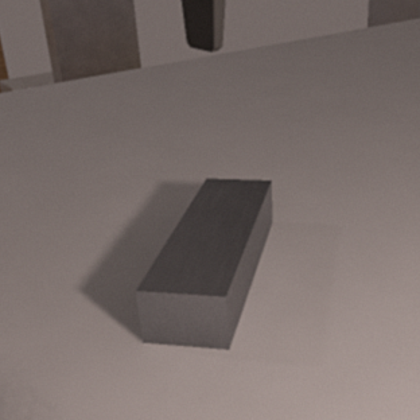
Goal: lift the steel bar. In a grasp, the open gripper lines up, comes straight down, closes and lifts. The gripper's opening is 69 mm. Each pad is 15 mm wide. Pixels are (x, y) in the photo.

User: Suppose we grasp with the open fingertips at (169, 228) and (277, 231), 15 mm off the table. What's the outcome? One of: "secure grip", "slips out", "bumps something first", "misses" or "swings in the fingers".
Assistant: swings in the fingers
